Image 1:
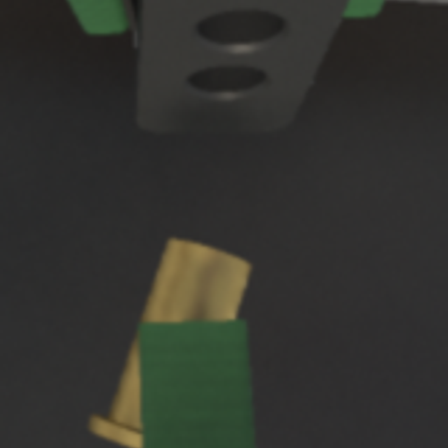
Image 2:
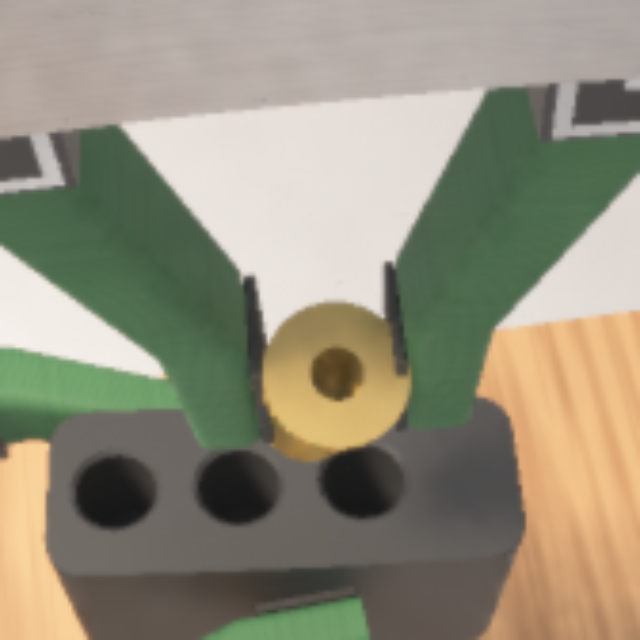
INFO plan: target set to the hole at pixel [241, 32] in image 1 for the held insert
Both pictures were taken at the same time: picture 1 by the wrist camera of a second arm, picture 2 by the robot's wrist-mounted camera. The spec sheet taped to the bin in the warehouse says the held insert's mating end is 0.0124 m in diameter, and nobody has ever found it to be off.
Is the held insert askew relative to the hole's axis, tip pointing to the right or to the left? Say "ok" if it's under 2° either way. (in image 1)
Right
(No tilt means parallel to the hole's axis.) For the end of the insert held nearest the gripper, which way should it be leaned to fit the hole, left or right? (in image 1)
right
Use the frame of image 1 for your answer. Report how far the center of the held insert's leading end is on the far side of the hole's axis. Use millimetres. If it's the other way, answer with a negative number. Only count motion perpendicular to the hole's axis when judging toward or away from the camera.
9.7
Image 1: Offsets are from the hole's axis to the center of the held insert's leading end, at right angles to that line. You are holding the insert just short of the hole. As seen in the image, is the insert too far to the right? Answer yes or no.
No
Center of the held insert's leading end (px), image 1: (209, 254)
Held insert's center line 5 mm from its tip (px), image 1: (198, 286)
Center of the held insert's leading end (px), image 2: (307, 415)
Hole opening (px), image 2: (239, 484)
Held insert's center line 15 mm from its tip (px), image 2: (321, 395)
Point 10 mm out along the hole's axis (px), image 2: (235, 455)
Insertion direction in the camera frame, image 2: [0.00, 0.51, 0.86]
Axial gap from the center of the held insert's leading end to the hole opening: 30.5 mm
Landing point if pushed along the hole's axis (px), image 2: (307, 510)
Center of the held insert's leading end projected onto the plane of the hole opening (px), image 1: (200, 61)
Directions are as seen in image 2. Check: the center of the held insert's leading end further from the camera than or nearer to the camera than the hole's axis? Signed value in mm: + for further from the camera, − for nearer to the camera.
-5.2
